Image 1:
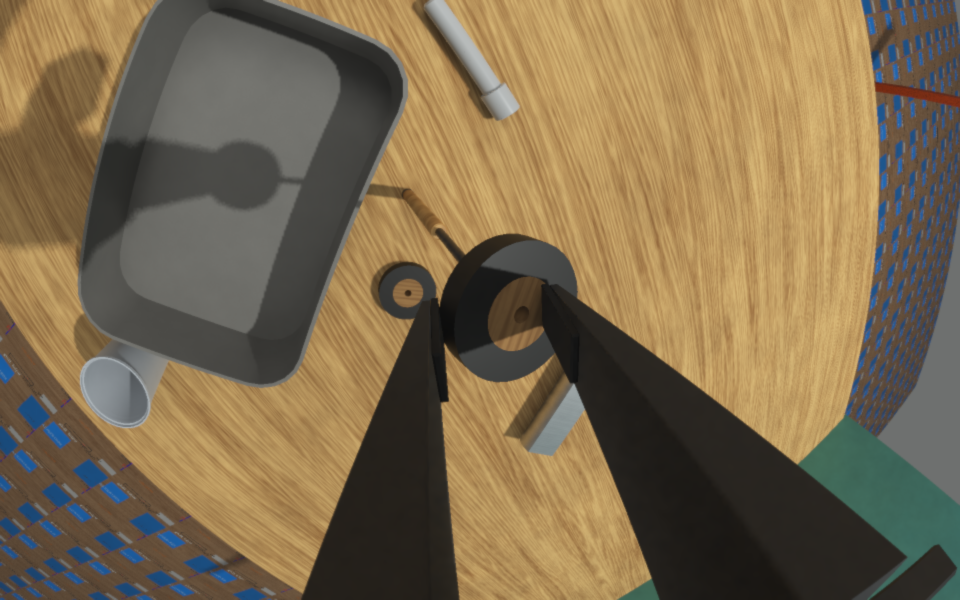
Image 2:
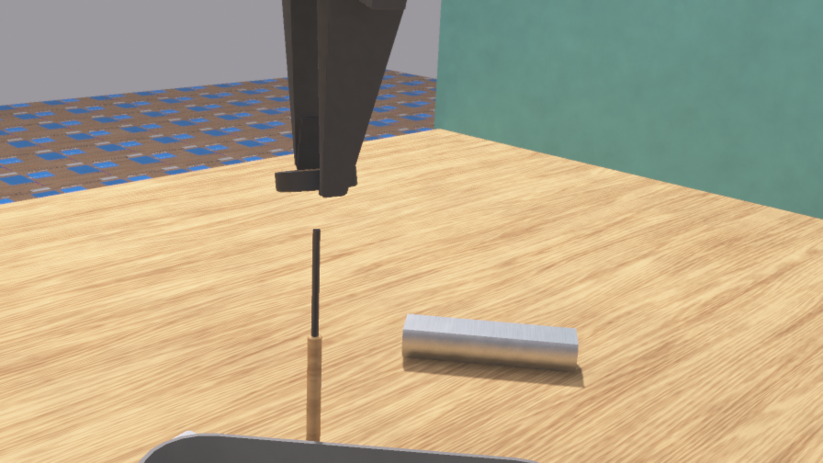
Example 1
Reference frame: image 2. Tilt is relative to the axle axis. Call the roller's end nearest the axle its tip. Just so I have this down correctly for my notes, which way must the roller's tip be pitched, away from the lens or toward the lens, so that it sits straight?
Away
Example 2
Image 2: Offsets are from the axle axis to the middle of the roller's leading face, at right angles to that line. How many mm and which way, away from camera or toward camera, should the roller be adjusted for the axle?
1.1 mm toward the camera.
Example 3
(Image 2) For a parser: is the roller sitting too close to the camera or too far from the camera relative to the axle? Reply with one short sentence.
It is too far from the camera.
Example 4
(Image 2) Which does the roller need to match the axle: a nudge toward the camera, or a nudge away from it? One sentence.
It needs a nudge toward the camera.
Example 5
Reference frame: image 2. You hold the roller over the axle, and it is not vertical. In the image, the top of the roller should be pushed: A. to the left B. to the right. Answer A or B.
B
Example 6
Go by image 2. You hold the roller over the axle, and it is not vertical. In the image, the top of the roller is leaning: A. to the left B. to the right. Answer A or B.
A
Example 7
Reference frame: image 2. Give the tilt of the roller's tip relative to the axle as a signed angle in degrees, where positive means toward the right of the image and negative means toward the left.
+6°
